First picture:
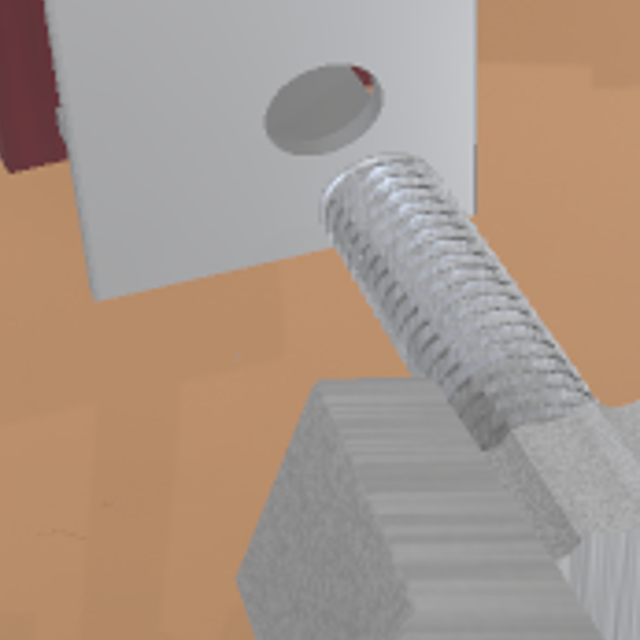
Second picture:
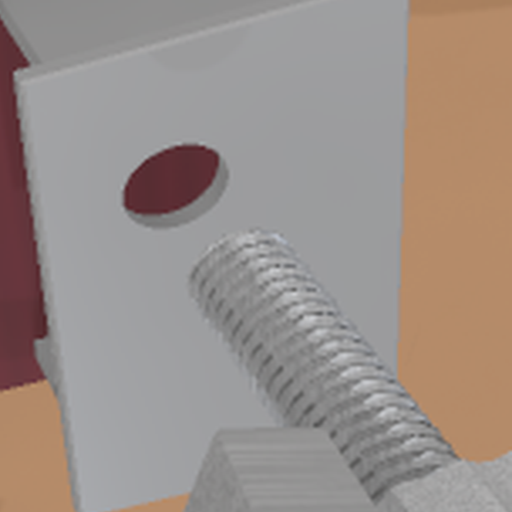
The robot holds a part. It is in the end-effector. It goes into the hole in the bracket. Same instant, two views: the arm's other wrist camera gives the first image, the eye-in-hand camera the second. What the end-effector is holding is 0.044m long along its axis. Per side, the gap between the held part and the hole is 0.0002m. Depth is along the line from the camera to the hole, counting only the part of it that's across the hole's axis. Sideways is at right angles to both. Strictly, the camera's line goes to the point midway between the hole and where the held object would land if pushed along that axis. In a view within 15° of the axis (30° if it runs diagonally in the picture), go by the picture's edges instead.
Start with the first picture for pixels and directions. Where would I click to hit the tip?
[376, 195]
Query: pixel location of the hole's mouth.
[323, 111]
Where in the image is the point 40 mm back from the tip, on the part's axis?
[627, 582]
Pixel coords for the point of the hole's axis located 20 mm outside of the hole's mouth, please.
[424, 257]
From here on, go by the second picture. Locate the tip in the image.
[237, 268]
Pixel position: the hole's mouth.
[175, 187]
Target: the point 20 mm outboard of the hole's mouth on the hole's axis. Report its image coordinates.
[269, 321]
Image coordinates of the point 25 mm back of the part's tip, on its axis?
[384, 467]
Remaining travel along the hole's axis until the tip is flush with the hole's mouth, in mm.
12 mm
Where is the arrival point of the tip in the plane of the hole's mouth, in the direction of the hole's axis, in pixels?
[181, 189]
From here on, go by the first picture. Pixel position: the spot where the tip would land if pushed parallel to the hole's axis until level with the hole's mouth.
[316, 109]
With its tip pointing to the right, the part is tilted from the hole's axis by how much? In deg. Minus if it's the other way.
1
